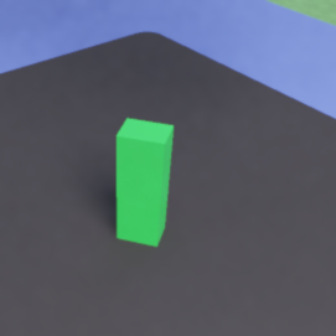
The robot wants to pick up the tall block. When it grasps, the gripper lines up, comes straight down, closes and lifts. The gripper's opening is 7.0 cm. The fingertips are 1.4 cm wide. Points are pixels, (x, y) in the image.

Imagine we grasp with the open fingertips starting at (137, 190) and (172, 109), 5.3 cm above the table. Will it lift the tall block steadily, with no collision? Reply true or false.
true
